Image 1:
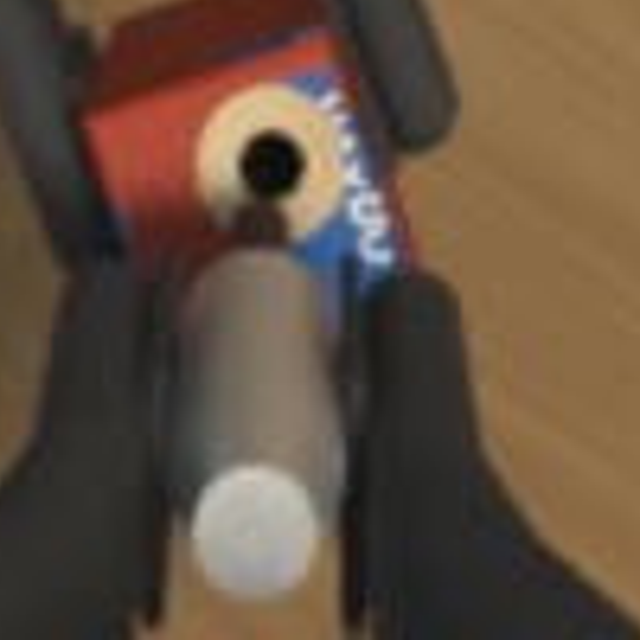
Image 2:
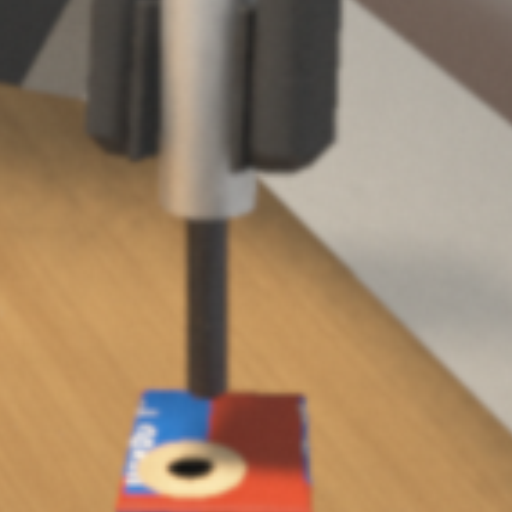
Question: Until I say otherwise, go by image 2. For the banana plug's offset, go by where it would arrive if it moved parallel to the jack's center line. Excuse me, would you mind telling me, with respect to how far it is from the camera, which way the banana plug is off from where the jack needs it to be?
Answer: Too far from the camera
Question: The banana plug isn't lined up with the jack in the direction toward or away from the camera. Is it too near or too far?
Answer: Too far
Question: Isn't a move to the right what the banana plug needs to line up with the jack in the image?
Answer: No
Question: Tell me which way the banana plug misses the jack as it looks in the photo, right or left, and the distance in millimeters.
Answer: Right, 1.5 millimeters
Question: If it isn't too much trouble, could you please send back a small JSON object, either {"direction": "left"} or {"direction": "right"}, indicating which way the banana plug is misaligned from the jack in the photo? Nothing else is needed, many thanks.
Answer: {"direction": "right"}
